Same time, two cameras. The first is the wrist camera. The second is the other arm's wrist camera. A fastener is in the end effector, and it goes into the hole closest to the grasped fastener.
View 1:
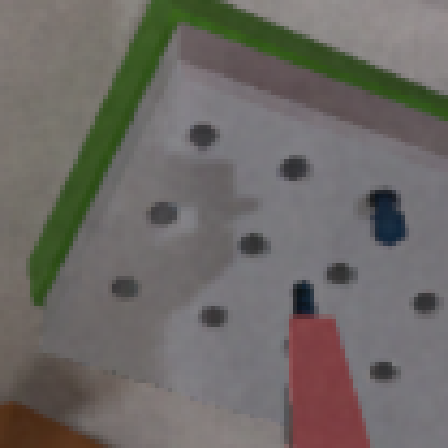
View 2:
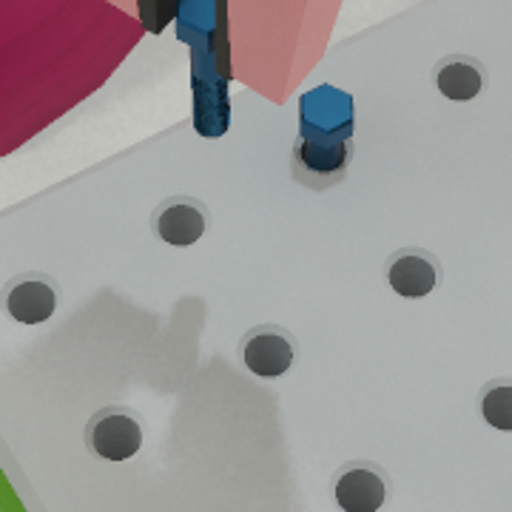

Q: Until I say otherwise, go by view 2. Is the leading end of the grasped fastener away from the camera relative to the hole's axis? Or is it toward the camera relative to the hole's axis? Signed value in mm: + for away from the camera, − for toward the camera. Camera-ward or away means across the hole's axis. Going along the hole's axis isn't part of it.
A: -2.6

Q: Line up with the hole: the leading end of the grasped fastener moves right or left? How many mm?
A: 2.7 mm left

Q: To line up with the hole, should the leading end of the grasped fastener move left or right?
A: Left

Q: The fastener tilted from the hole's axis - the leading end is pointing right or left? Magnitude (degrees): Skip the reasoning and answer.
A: 1° right
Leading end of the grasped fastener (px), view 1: (302,289)
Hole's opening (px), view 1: (294,171)
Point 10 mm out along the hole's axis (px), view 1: (300,213)
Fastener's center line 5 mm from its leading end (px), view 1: (305,316)
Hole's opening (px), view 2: (181,221)
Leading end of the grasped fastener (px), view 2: (211,123)
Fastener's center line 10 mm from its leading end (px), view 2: (209,56)
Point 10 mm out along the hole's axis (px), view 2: (179,164)
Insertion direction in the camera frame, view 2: [-0.09, 0.48, 0.88]
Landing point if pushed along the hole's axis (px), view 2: (212,247)
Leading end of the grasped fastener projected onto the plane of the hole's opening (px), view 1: (290,192)
